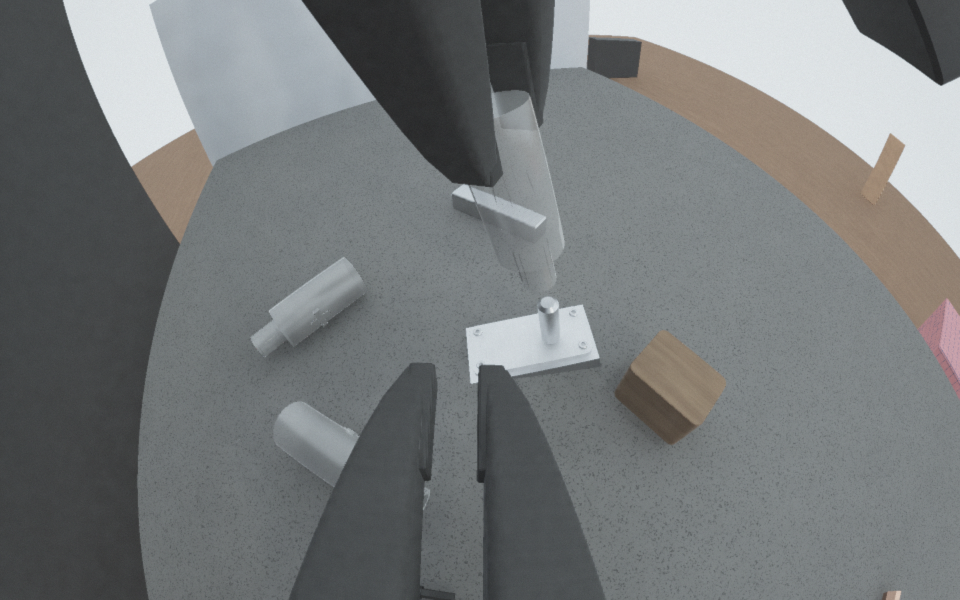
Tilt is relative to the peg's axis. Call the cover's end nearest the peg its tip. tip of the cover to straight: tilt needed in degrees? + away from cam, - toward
+4°
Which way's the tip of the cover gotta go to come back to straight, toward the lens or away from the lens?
Away
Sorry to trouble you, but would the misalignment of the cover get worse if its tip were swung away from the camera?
No
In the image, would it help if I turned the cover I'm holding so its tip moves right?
No
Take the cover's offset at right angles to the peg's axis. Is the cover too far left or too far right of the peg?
left
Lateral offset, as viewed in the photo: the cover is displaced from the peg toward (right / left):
Left
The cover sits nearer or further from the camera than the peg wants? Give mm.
Further, 1.5 mm.
